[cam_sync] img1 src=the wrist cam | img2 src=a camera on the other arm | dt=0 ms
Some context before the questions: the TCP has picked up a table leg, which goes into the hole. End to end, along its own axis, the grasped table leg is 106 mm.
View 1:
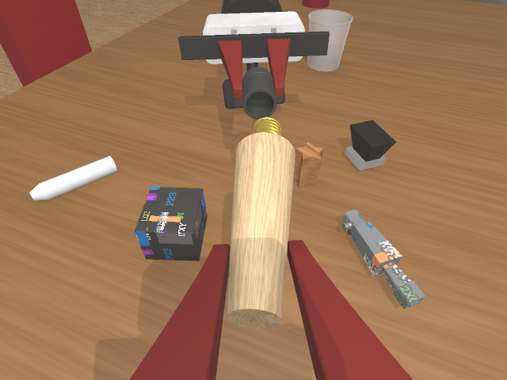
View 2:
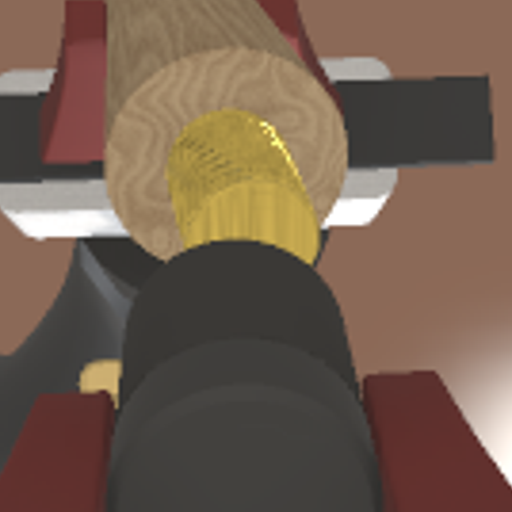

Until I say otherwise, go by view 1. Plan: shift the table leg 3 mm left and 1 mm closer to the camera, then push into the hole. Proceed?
No. Swing the table leg's rear end 7° right and 7° closer to the camera, pivoting on its tip. Then make that move, and slide it straight in.
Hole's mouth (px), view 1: (260, 104)
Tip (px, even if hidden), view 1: (267, 127)
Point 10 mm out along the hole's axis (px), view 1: (260, 112)
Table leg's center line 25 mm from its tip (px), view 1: (264, 159)
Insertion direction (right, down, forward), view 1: [-0.03, -0.67, 0.74]
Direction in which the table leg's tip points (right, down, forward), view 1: [0.07, -0.76, 0.64]
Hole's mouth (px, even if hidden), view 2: (234, 341)
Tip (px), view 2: (253, 243)
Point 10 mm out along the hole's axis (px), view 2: (232, 303)
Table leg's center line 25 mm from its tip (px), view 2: (224, 156)
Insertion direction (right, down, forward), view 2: [0.03, 0.29, -0.96]
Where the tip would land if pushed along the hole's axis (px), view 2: (263, 336)
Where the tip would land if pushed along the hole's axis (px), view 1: (264, 105)
